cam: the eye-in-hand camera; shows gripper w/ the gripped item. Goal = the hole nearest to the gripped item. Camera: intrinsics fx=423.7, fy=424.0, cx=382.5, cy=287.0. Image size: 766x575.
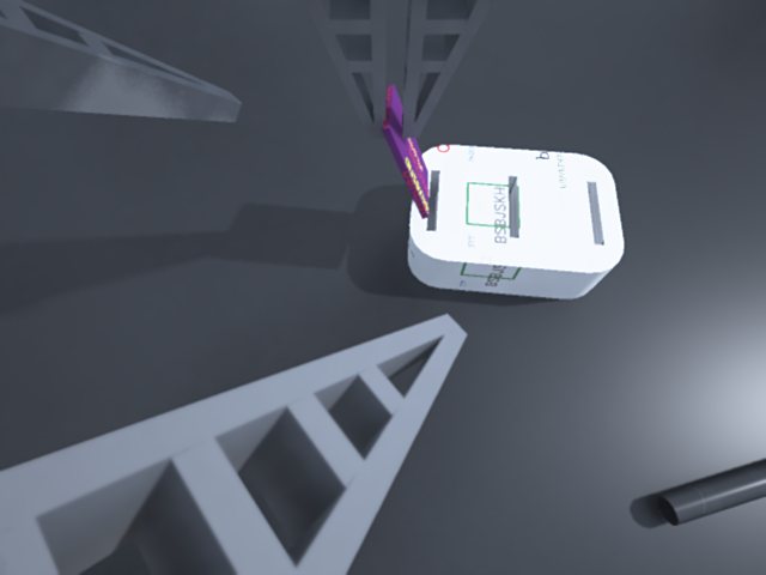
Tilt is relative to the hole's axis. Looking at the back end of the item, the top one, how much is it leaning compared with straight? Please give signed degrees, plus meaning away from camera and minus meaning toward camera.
+12°

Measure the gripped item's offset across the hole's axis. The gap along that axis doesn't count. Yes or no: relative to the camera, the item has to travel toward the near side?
No

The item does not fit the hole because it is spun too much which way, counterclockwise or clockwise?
counterclockwise

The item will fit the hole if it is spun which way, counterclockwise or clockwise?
clockwise

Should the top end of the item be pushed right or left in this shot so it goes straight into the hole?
Right.

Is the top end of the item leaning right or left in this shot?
Left.

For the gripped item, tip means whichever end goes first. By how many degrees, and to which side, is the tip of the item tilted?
24° to the right

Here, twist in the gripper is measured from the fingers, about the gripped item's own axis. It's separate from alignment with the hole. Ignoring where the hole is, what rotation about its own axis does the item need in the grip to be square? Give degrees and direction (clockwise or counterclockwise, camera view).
4° counterclockwise

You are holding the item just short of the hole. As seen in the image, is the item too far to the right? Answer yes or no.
No

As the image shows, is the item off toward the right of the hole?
No
